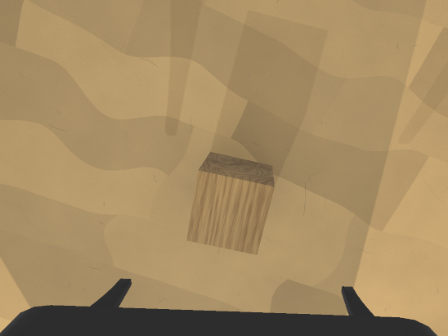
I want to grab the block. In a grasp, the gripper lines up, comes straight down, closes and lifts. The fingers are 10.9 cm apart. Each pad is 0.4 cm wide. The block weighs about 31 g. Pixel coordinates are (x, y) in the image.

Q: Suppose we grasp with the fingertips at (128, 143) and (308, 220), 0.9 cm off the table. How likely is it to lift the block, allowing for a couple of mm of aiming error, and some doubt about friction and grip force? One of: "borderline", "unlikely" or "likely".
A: likely
